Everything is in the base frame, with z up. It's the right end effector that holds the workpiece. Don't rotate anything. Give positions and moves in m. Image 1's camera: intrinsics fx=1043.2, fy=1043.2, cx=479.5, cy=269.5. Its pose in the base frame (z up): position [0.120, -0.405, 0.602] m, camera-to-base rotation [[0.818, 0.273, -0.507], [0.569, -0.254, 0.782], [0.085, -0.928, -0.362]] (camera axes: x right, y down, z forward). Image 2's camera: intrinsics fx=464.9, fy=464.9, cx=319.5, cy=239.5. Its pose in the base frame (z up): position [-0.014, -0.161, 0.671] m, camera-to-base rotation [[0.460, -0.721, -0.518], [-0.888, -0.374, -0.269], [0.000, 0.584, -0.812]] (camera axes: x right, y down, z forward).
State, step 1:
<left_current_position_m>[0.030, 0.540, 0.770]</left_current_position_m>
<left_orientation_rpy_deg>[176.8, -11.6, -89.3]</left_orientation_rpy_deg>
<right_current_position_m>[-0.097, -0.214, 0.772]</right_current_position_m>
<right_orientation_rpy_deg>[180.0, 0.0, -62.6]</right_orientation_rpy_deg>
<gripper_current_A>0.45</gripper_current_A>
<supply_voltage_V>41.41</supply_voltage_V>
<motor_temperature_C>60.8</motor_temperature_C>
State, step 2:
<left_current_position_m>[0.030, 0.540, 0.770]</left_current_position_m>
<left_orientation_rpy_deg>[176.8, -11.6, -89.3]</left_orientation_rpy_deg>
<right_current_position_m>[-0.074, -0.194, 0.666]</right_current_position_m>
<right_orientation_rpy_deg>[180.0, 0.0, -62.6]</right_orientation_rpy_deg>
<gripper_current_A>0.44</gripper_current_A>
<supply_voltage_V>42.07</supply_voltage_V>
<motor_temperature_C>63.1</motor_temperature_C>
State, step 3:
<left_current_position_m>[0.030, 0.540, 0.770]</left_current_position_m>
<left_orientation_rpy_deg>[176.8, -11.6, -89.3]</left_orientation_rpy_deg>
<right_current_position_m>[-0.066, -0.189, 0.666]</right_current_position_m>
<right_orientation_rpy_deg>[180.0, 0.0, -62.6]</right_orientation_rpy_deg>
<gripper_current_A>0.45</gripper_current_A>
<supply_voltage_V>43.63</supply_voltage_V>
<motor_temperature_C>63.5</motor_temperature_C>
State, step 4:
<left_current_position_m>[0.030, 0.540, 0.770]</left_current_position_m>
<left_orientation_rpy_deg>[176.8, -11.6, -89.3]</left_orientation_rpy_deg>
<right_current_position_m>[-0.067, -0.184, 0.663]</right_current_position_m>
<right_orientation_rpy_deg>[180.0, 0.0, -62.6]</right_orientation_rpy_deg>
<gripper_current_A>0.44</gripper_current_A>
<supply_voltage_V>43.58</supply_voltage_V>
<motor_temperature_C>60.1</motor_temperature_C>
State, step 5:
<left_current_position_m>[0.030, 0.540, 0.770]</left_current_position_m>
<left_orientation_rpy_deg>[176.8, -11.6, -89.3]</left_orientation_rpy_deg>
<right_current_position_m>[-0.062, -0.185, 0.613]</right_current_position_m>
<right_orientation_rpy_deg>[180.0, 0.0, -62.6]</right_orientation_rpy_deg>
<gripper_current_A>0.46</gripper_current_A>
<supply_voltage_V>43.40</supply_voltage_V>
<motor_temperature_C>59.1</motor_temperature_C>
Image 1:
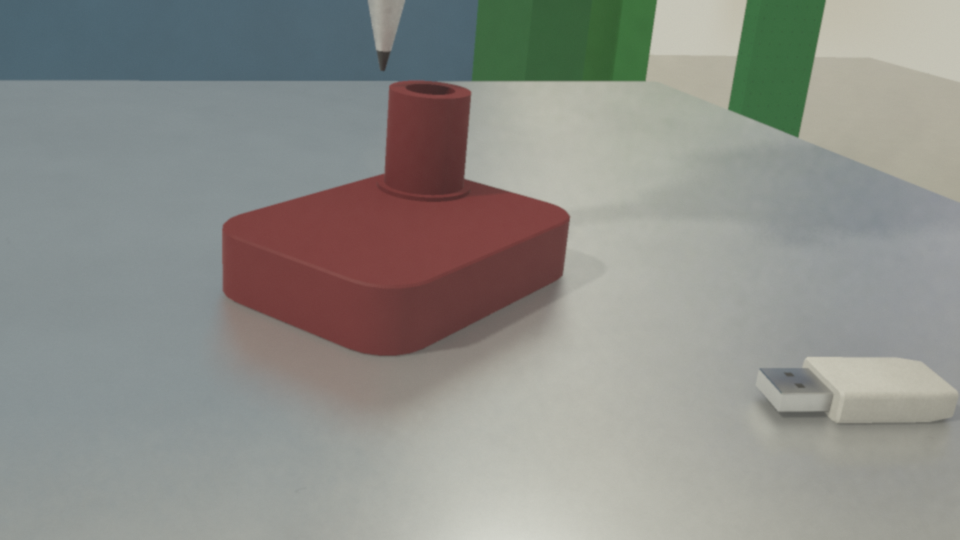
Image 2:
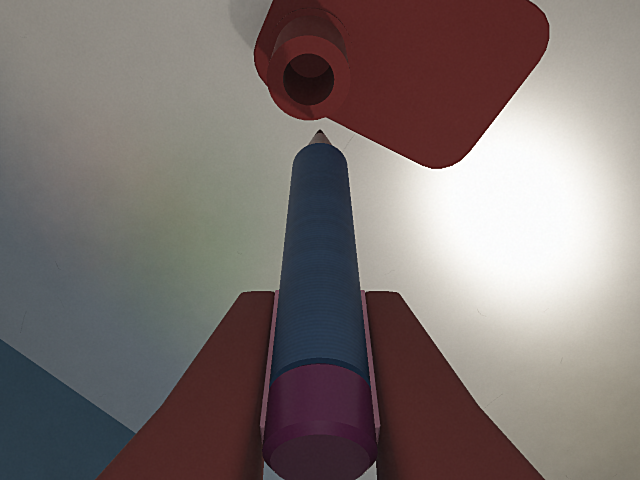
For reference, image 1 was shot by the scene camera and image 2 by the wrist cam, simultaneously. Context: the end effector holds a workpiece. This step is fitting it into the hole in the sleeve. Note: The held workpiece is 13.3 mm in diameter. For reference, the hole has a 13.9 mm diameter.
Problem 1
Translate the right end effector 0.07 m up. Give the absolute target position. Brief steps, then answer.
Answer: Now at [-0.062, -0.185, 0.613]
Move by [0.000, 0.000, 0.070]
x: -0.062 + 0.000 = -0.062
y: -0.185 + 0.000 = -0.185
z: 0.613 + 0.070 = 0.683
Answer: [-0.062, -0.185, 0.683]
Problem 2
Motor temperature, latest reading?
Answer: 59.1 C
